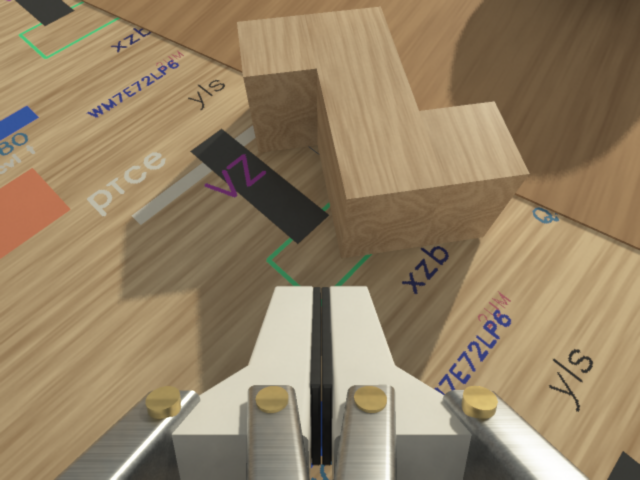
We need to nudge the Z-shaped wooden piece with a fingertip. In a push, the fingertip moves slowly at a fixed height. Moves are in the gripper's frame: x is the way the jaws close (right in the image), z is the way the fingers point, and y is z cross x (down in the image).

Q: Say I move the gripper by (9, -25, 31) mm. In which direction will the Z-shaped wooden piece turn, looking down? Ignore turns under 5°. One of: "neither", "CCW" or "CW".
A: neither
